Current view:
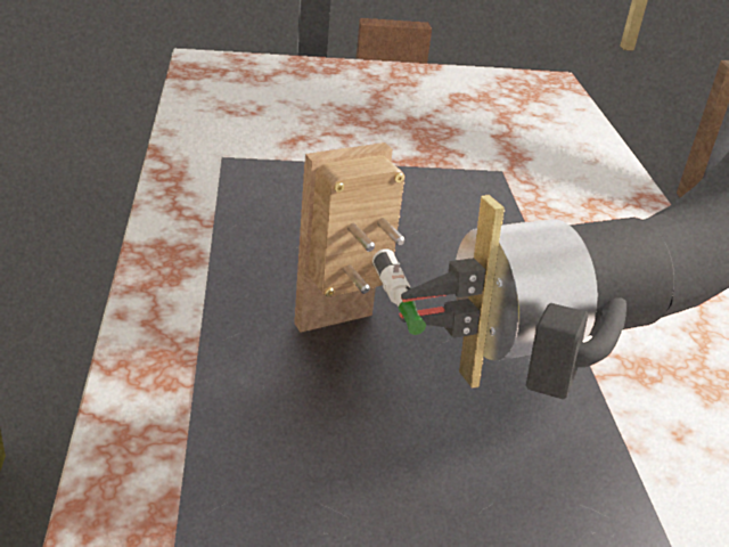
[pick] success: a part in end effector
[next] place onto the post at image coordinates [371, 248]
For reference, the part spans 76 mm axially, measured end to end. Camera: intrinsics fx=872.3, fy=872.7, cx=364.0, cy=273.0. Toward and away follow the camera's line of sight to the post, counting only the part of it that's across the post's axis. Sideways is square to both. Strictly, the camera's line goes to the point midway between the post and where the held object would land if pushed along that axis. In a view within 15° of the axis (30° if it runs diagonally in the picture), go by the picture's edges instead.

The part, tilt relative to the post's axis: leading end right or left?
Right
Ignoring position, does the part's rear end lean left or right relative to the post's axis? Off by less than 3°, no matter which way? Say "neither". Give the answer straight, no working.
Left
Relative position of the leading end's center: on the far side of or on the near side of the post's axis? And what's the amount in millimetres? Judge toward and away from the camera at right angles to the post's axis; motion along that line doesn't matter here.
12.1 mm to the near side
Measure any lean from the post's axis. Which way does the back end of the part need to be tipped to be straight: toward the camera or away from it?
The back end needs to be tipped away from the camera.
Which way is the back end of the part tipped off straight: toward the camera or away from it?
The back end is tipped toward the camera.
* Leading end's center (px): (383, 258)
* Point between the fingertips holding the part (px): (401, 307)
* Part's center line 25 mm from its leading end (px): (393, 279)
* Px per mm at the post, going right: 1.5
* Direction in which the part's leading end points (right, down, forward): [-0.24, -0.53, 0.81]
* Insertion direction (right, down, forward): [-0.46, -0.53, 0.71]
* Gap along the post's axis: 27.7 mm
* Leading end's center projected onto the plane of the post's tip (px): (363, 237)
